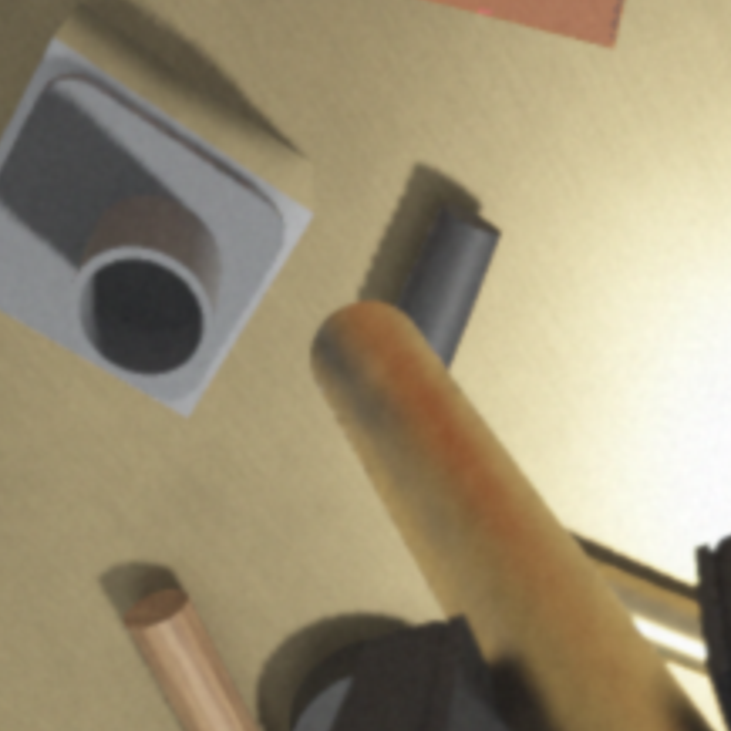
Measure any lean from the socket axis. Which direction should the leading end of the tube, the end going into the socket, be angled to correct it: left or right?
right

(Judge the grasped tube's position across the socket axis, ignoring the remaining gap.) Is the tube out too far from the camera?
No

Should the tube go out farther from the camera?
Yes

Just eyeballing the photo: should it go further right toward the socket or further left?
It should go further left.
